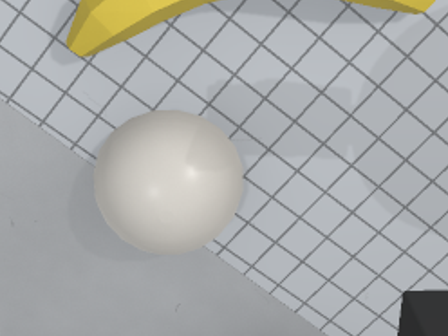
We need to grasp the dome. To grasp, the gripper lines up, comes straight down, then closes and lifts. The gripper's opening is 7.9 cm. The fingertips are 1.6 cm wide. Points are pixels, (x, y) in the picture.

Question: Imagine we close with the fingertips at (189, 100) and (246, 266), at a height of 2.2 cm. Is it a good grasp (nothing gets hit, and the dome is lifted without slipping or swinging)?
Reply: No
